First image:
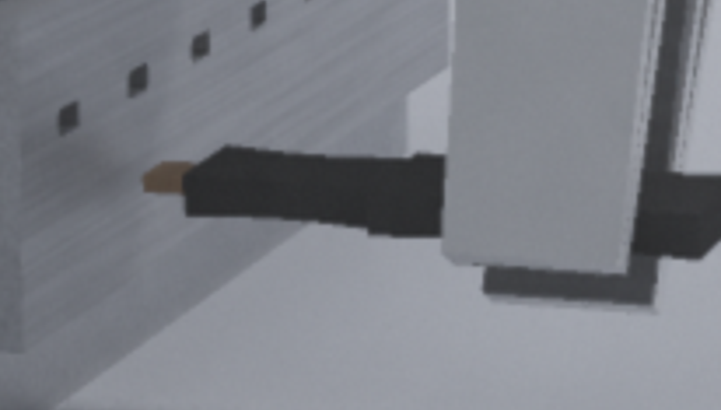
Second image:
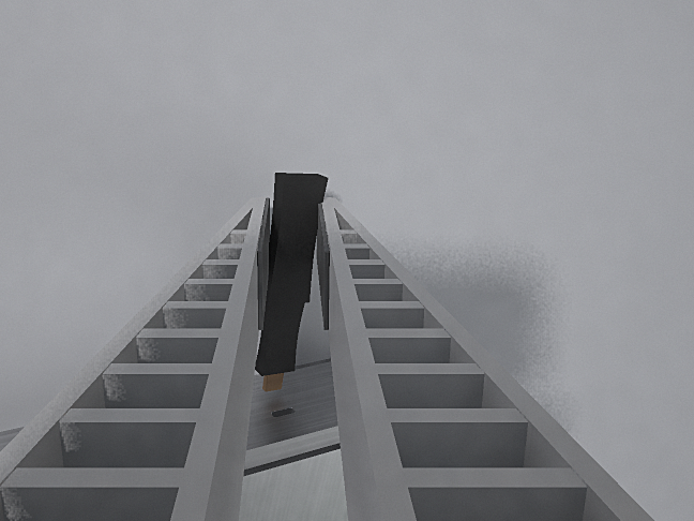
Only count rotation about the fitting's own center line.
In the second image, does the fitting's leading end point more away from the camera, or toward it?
away
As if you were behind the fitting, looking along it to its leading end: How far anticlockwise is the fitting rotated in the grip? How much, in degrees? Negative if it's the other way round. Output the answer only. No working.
31.5
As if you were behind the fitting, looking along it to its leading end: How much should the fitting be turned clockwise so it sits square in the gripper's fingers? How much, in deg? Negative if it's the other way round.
31.5
